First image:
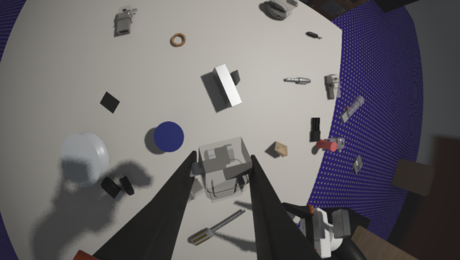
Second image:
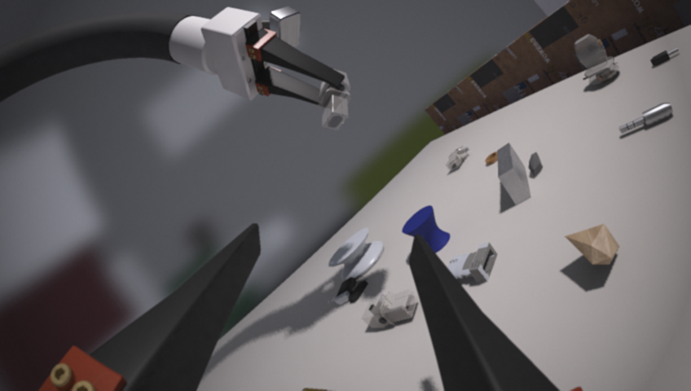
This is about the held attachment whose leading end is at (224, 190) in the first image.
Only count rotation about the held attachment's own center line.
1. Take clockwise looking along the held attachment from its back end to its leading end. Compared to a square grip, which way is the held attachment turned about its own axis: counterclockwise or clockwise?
counterclockwise
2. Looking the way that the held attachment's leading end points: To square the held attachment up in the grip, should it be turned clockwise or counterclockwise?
clockwise
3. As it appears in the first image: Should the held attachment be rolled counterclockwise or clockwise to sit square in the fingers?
clockwise
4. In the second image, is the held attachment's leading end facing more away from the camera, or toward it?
toward
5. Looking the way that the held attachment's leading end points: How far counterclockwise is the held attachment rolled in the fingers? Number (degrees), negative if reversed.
20
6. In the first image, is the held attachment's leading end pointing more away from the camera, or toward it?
away
